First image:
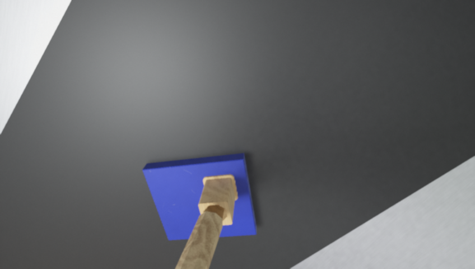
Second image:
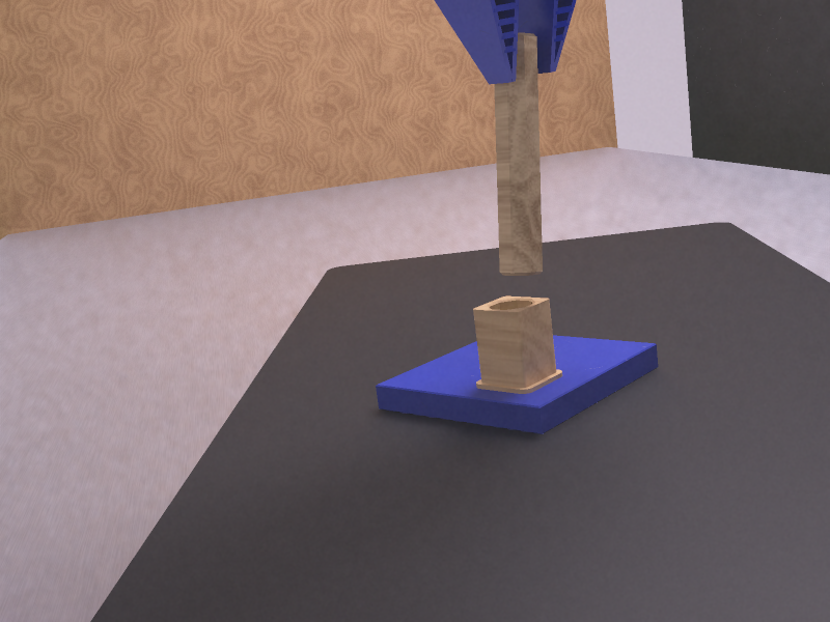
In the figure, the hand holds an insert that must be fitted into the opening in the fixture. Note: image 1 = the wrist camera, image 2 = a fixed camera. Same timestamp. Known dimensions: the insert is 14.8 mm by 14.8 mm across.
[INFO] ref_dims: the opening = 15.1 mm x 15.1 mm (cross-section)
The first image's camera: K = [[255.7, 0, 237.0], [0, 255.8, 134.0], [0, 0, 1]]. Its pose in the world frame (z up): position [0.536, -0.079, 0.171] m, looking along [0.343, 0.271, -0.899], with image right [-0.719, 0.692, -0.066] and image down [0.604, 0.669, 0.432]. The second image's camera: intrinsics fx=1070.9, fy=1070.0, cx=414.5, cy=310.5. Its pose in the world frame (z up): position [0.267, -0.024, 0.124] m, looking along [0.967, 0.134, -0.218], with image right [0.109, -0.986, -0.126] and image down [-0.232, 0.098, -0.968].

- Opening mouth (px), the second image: (511, 303)
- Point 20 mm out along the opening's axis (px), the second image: (505, 248)
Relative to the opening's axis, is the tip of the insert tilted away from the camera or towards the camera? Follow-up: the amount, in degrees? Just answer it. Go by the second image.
Towards, 7 deg
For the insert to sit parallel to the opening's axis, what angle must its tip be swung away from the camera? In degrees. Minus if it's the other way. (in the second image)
+7
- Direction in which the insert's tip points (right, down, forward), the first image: [0.20, -0.45, 0.87]
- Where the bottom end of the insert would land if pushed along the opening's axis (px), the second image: (524, 304)
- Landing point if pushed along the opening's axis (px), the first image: (214, 207)
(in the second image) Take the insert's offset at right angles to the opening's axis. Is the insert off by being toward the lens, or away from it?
Toward the lens, 3.9 mm.
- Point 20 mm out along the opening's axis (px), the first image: (210, 237)
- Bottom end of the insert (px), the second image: (521, 274)
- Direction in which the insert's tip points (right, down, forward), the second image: [0.04, 0.99, 0.11]
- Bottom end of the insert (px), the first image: (211, 219)
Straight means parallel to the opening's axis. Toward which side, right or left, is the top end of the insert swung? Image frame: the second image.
right
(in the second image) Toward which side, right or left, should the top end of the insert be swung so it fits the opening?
left
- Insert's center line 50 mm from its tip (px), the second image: (517, 129)
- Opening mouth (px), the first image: (215, 214)
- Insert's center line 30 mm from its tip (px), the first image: (195, 261)
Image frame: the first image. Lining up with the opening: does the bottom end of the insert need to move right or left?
Right
